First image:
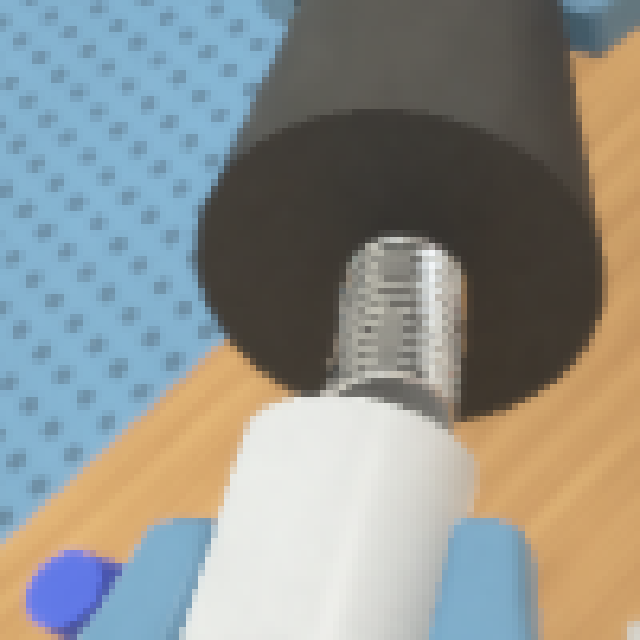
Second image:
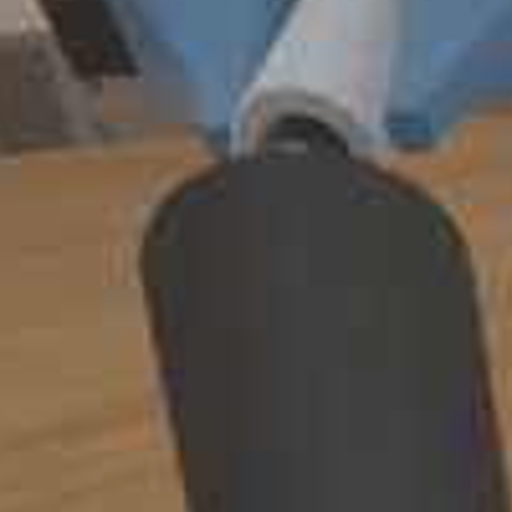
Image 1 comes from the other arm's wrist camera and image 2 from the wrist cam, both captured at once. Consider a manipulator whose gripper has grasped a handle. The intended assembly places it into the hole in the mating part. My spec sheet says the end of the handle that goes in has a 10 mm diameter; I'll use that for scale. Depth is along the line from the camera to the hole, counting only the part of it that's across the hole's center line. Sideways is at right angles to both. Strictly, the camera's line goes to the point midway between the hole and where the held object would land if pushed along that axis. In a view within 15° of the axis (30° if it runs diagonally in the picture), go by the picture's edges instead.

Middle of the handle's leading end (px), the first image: (390, 422)
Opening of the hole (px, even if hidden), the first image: (365, 455)
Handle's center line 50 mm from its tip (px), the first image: (430, 97)
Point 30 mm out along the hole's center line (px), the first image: (440, 163)
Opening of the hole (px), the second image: (307, 156)
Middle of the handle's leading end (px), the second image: (298, 179)
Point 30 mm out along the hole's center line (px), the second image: (255, 275)
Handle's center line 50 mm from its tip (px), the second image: (354, 489)
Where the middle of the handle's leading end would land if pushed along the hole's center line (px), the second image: (304, 166)
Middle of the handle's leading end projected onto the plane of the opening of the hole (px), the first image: (380, 463)
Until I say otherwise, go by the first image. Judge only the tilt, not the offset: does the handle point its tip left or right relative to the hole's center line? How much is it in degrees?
Right, 4°
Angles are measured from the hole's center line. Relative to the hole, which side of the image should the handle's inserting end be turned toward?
Left
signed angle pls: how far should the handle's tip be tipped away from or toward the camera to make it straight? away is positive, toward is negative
+17°
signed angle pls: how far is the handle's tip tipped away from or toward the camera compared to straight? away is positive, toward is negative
-17°
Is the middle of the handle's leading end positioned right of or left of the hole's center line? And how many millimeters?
Right, 1 mm
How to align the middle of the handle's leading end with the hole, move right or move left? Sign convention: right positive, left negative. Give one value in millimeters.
-1
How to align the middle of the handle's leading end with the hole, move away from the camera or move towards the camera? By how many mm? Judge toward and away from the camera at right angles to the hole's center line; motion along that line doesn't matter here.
Towards, 1 mm
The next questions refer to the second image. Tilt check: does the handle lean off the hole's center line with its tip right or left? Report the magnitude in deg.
Left, 17°
